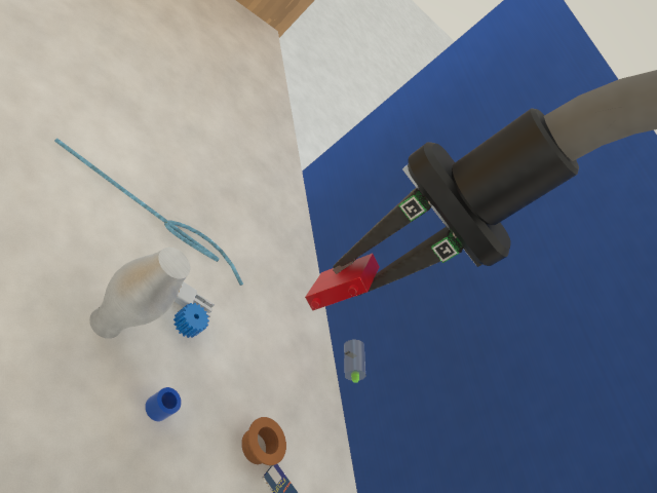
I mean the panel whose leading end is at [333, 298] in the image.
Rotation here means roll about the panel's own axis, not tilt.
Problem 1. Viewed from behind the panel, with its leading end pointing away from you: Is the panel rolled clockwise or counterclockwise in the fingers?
counterclockwise

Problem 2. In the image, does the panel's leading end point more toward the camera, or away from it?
toward
